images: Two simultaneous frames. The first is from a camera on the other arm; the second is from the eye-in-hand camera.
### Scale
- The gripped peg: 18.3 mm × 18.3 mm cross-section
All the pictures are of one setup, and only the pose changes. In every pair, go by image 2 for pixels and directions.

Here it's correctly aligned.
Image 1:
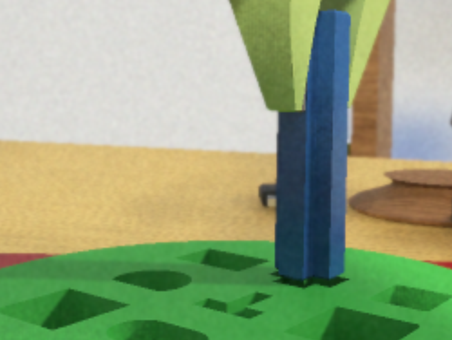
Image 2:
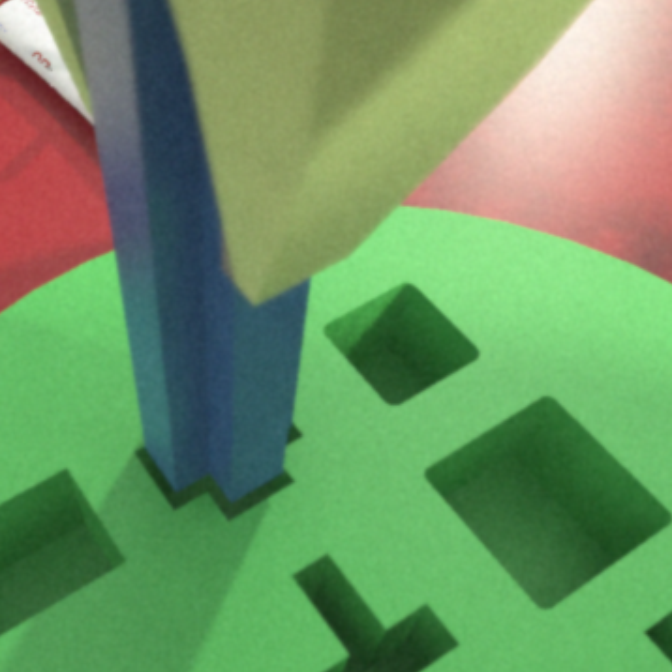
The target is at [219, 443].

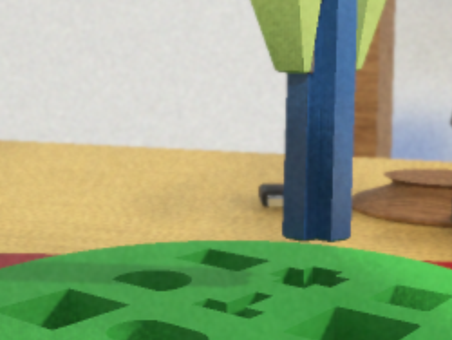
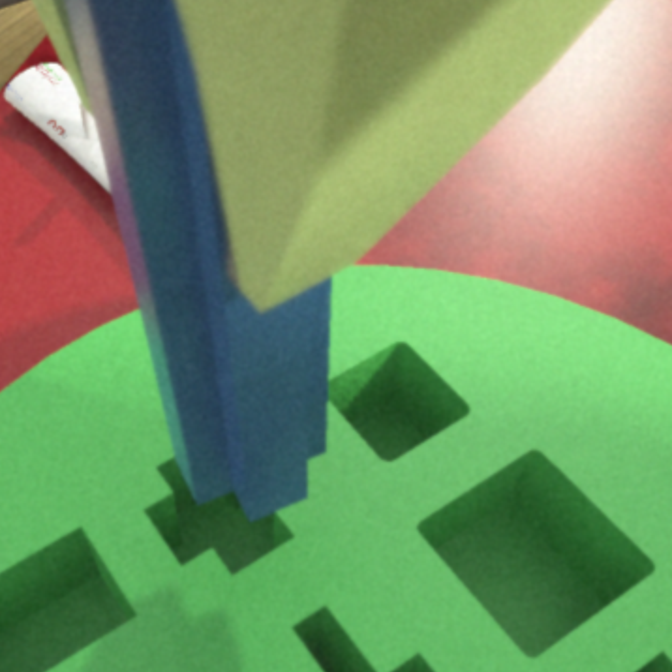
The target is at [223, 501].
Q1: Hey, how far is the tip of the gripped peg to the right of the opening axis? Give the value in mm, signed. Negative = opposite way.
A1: 4
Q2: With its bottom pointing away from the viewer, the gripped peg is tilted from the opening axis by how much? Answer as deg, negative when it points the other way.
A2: -2
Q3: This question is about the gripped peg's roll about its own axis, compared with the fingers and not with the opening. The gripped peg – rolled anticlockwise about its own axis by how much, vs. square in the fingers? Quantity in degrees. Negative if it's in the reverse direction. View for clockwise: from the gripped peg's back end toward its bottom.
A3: -10
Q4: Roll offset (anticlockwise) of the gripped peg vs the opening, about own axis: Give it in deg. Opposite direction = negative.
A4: -10
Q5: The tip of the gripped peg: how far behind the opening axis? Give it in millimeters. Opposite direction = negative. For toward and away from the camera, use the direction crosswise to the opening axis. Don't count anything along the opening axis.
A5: 0

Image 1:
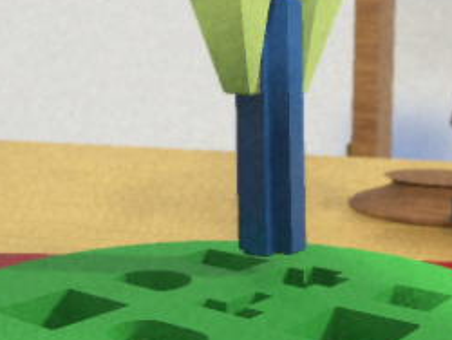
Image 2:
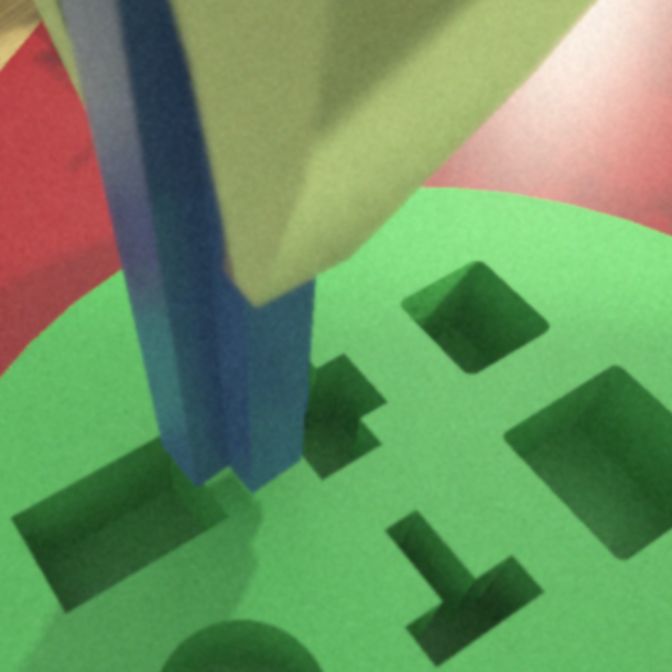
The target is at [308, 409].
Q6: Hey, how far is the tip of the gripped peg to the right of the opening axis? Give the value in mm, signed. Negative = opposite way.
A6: -10
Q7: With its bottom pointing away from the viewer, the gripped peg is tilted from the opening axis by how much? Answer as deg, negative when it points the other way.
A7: 2
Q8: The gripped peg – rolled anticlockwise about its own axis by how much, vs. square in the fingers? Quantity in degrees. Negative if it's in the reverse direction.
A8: 4
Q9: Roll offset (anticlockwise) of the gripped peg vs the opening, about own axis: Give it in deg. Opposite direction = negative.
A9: 4
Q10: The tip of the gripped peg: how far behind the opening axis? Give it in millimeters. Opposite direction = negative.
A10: -8

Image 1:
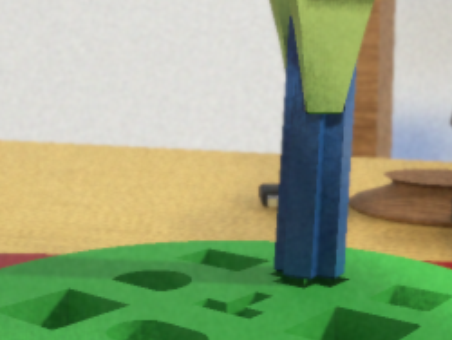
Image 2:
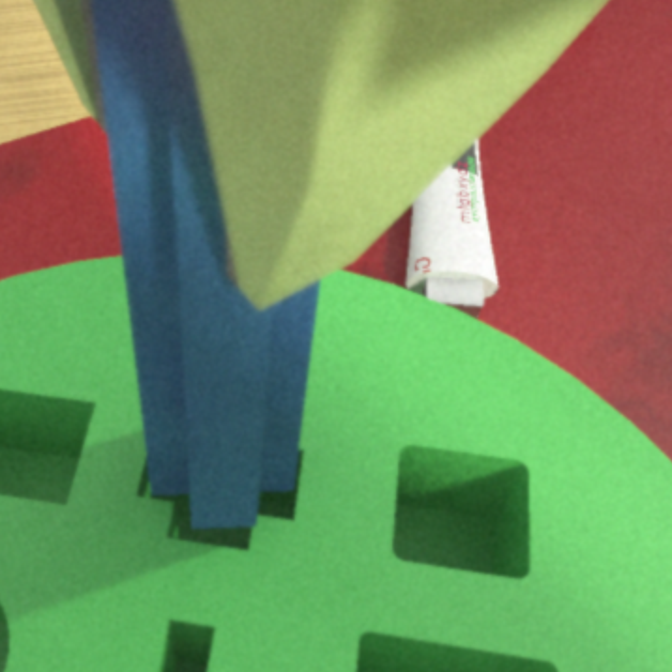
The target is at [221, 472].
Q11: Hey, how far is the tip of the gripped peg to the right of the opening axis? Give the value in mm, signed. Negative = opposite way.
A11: 0
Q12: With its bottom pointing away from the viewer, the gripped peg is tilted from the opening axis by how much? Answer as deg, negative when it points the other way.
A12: -5
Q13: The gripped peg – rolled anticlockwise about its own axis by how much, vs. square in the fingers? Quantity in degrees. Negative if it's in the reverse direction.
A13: -31
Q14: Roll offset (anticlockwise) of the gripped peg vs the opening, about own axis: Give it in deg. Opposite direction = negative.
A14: 12
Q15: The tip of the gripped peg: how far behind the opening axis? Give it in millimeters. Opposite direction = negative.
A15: 0
